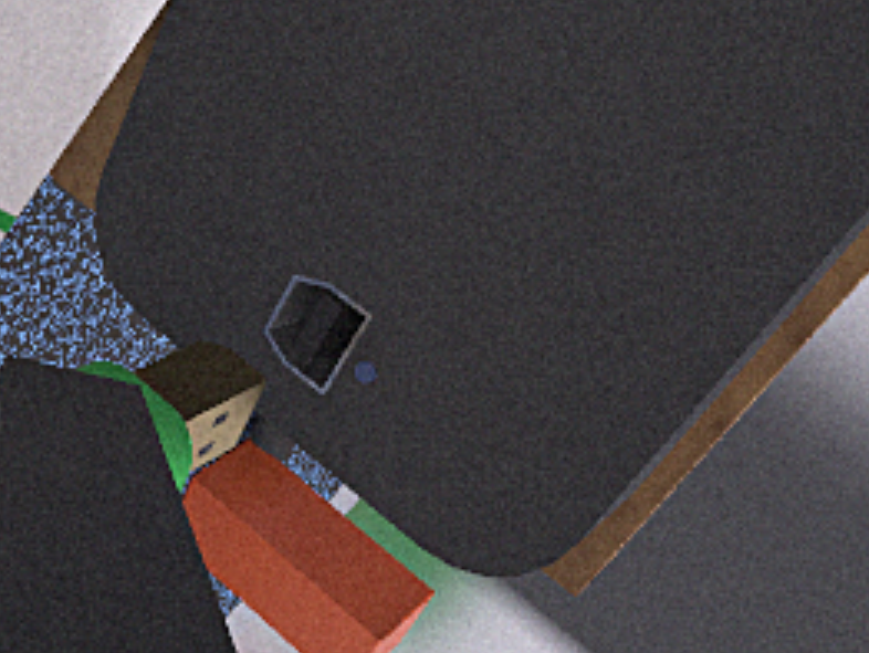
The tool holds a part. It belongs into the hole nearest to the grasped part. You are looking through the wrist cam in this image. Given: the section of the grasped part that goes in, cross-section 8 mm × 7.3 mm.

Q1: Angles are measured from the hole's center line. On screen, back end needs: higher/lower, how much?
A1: Higher, 4.2°
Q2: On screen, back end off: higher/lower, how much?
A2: Lower, 4.2°
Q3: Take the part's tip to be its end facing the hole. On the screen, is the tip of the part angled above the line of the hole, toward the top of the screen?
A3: Yes
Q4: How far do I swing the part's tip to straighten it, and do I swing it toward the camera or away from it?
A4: 5.5°, away from the camera
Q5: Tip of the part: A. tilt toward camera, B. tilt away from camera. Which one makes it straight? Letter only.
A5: B
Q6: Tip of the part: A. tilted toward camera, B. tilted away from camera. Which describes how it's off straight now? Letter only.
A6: A
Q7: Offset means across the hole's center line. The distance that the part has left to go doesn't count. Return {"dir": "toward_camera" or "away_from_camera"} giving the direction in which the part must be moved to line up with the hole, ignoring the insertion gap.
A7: {"dir": "toward_camera"}
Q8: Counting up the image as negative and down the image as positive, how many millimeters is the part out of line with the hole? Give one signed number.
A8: +2 mm
